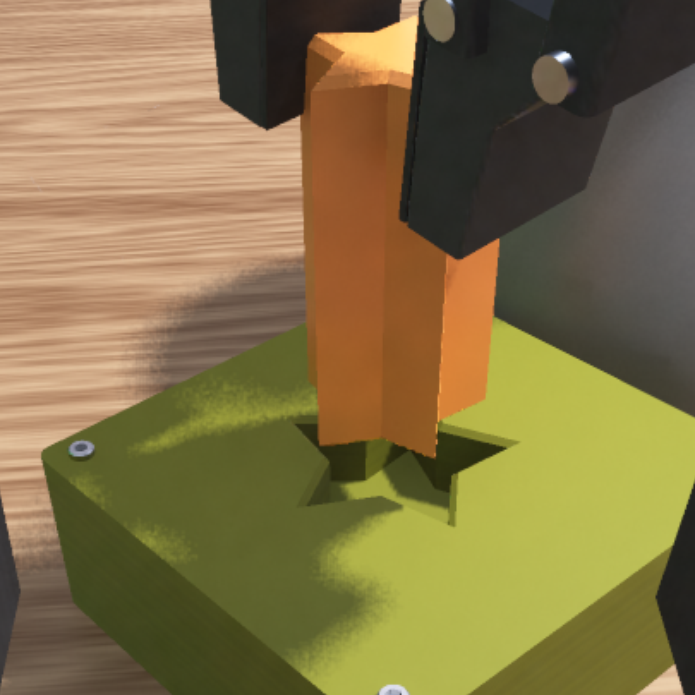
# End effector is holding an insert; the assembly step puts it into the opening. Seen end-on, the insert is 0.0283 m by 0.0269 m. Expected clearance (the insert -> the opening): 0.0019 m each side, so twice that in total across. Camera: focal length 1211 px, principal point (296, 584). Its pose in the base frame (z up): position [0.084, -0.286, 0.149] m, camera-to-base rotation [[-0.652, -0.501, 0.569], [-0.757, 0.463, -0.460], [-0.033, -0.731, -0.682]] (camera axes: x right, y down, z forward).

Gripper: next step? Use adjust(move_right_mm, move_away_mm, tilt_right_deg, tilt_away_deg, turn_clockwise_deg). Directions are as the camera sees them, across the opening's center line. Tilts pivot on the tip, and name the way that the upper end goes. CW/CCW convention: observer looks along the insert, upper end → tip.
adjust(0.7, -0.4, 0, 0, 0)

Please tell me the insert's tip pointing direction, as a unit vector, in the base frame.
[0.00, 0.00, -1.00]

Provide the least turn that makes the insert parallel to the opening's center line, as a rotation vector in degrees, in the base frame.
[0, 0, 0]
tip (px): (390, 412)
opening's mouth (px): (393, 451)
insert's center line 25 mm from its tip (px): (394, 266)
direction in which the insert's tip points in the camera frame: [0.03, 0.73, 0.68]
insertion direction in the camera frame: [0.03, 0.73, 0.68]
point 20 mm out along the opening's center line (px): (396, 343)
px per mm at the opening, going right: 6.3
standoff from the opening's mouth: 7 mm
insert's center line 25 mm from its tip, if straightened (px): (394, 266)
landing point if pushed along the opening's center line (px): (389, 450)
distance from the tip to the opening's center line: 1 mm
